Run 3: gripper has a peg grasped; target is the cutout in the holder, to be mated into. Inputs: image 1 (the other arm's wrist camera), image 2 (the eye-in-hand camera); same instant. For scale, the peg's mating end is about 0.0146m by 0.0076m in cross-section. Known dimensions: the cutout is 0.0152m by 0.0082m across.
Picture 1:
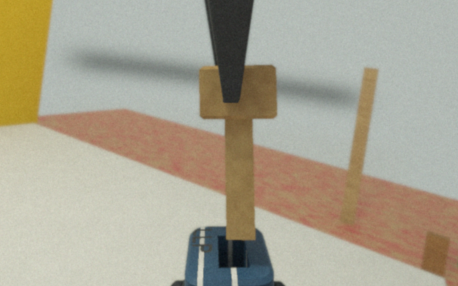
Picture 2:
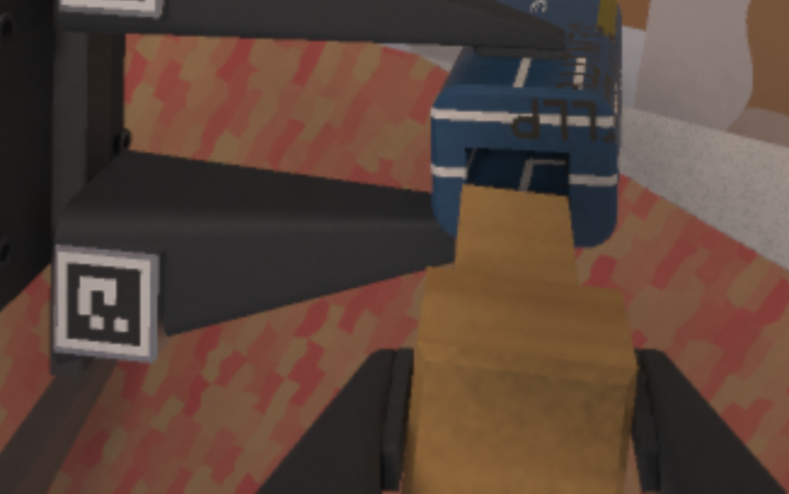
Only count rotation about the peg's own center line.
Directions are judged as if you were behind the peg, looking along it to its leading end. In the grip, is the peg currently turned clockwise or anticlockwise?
Clockwise
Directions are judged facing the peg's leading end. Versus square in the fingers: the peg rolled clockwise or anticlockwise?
Anticlockwise
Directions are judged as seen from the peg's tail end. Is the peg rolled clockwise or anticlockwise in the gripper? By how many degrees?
7° clockwise
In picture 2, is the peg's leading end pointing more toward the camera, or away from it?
Away
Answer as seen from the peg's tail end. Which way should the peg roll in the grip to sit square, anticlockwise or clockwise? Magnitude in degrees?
7° anticlockwise
